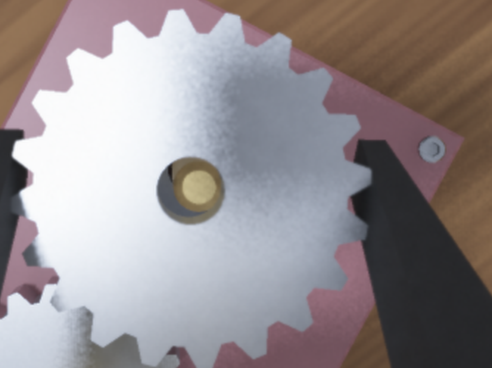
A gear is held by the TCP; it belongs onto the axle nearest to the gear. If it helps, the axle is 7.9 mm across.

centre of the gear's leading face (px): x=189, y=185
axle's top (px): x=199, y=187
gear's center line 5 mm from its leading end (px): x=189, y=188
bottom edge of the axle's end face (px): x=198, y=203
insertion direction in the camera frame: [0.01, -0.02, 1.00]
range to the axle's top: 12.2 cm
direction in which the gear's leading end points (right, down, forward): [0.01, -0.02, 1.00]
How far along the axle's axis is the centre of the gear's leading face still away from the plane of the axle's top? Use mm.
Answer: Can't tell exactly from nearly end-on: about 0 to 6 mm. A look from the side would settle it.
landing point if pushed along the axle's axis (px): x=188, y=183
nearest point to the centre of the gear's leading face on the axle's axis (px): x=199, y=188
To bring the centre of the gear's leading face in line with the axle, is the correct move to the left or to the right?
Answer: right
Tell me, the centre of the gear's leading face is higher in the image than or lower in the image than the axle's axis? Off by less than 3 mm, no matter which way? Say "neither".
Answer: neither
